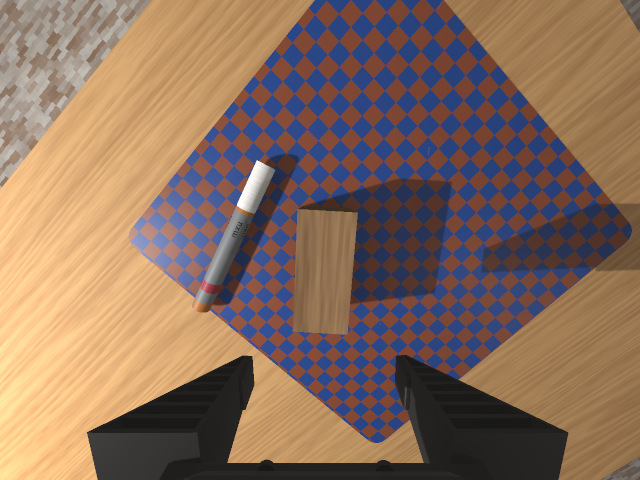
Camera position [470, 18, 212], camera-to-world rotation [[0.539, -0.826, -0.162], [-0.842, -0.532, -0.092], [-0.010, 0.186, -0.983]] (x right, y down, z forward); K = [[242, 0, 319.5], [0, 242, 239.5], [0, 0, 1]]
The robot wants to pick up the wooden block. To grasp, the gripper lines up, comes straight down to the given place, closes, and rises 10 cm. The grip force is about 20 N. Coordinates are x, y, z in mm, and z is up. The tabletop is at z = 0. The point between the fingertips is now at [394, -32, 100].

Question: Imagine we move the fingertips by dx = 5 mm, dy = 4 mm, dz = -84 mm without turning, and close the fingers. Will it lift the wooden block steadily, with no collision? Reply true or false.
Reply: true

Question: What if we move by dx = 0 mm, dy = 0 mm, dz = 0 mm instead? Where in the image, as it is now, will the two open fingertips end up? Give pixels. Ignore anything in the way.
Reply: [254, 370] and [395, 370]

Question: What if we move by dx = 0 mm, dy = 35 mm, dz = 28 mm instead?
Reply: [157, 377] and [342, 376]

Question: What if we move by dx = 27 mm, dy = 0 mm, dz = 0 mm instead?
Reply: [279, 331] and [426, 330]

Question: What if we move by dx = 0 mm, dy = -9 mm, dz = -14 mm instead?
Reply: [273, 360] and [400, 360]
